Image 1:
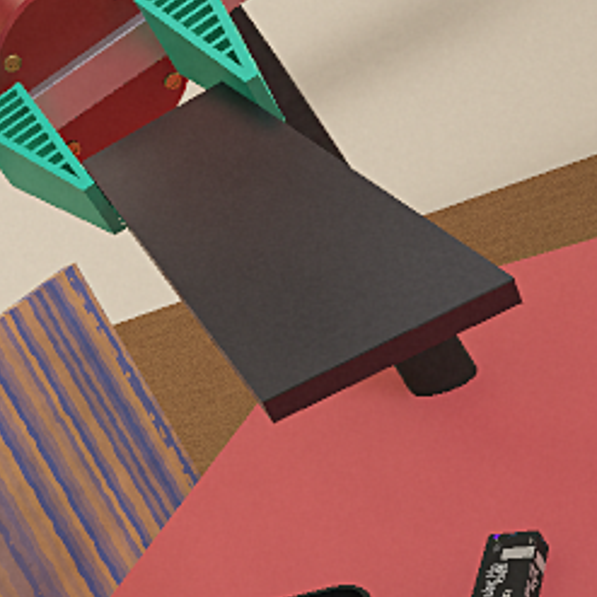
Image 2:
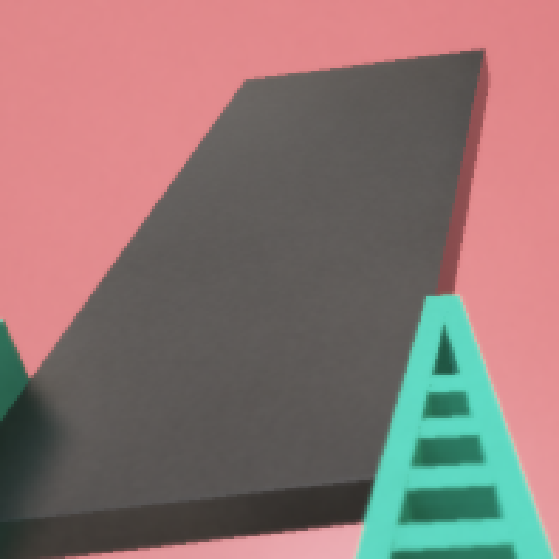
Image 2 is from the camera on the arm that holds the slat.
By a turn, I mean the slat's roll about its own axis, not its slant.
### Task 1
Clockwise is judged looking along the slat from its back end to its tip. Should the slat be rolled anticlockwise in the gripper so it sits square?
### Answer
no
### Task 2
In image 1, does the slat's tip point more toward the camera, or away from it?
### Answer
toward
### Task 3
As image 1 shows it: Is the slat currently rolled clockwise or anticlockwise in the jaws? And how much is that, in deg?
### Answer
clockwise, 5 degrees
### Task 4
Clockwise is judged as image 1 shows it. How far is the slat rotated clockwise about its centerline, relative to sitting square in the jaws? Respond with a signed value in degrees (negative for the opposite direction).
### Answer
5
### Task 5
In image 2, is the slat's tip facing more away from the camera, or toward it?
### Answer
away
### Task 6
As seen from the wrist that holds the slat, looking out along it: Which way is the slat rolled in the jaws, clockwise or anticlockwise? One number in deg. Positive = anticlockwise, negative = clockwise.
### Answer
5
